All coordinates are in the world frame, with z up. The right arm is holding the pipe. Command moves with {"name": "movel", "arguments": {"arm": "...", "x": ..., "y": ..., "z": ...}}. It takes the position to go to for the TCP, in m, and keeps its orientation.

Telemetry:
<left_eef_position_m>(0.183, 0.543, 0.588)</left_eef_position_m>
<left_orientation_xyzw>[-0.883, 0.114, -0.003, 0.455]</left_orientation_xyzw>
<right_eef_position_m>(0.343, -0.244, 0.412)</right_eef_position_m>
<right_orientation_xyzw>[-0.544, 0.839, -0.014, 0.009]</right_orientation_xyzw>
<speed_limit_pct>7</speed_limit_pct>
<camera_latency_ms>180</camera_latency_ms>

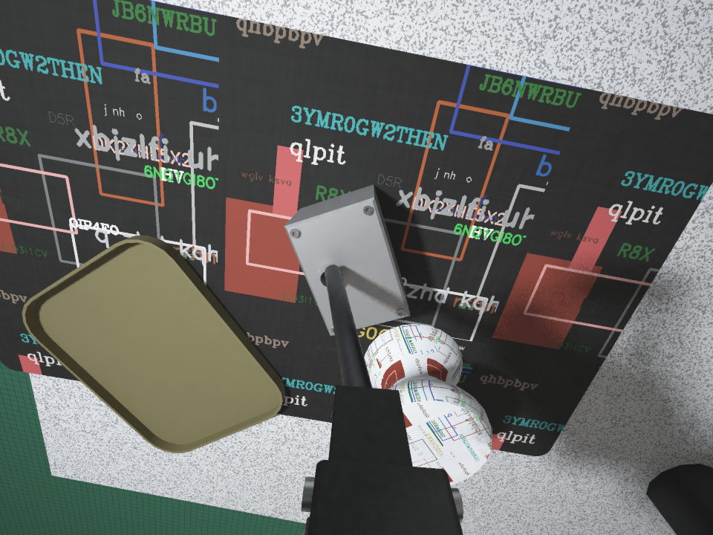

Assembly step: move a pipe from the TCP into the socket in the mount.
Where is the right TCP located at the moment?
(0.343, -0.244, 0.412)
